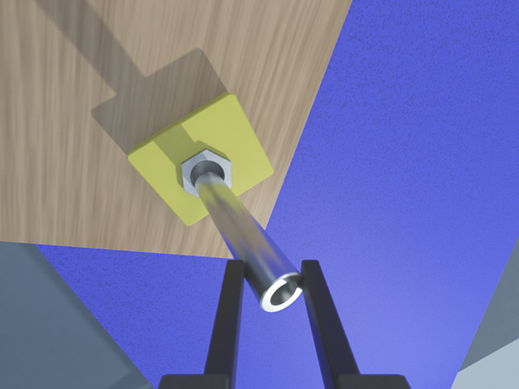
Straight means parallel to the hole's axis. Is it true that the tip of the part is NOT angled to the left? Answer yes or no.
no
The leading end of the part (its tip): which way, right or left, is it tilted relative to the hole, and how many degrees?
Left, 9.1°
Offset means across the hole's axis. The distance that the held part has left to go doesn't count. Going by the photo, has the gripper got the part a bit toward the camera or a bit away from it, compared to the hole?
A bit away from the camera, 6.2 mm.
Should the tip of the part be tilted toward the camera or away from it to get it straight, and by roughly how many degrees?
Away from the camera, 6.7°
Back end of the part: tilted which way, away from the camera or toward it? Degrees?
Away from the camera, 6.7°
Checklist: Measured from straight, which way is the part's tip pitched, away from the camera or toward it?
The tip is pitched 6.7° toward the camera.
